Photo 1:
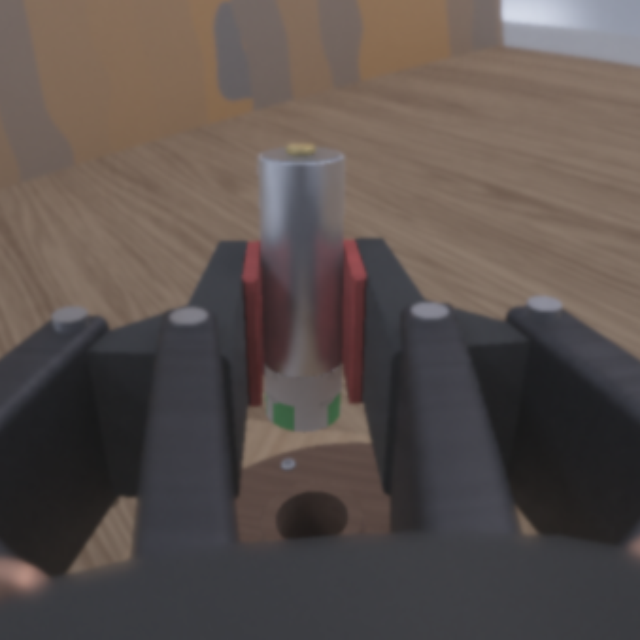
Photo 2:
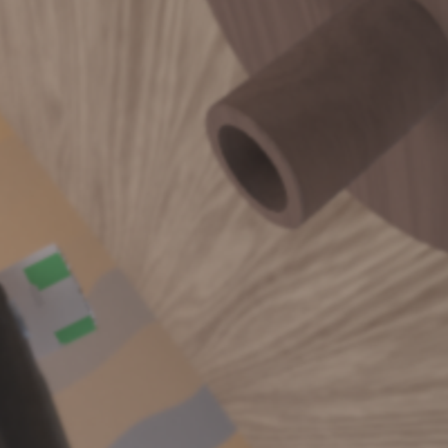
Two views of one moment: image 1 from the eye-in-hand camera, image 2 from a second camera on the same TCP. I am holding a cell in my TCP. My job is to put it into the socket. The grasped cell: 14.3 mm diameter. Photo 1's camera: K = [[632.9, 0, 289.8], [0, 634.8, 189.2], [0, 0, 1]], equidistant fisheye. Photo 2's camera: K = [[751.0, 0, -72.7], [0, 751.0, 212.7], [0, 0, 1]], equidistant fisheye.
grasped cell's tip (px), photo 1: (303, 412)
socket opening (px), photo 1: (311, 517)
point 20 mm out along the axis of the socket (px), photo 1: (301, 459)
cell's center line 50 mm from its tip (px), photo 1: (301, 153)
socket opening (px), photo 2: (251, 169)
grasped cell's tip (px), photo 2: (77, 285)
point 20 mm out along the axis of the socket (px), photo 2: (154, 243)
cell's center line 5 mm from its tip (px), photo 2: (47, 301)
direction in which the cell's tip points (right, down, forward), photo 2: [0.89, -0.45, -0.10]
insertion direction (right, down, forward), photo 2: [0.82, -0.57, 0.01]
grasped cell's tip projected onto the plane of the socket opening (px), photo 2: (246, 159)
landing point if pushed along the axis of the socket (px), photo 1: (319, 516)
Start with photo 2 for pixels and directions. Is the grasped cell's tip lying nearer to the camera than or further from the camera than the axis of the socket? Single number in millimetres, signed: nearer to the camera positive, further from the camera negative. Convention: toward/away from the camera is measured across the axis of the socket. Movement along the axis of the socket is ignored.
0.7
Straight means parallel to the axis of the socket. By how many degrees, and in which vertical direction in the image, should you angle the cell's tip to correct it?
9° up
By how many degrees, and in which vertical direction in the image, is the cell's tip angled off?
9° down
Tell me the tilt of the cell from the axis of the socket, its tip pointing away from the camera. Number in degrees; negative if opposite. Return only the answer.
-5
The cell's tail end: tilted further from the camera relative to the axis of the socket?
yes
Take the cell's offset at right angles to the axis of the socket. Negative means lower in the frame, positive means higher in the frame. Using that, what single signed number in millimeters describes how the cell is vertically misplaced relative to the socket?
+1.6 mm
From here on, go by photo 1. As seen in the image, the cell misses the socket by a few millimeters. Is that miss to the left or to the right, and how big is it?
To the right, 1.8 mm
